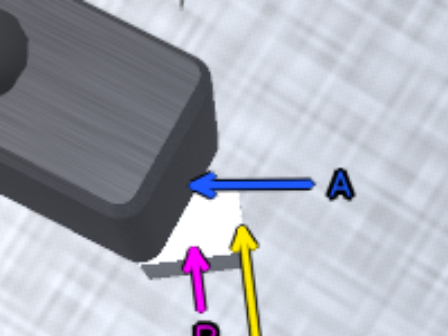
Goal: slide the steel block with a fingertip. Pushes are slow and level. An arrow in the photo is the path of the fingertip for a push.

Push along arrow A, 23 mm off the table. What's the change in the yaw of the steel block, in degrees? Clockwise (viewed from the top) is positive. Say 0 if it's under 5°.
-42
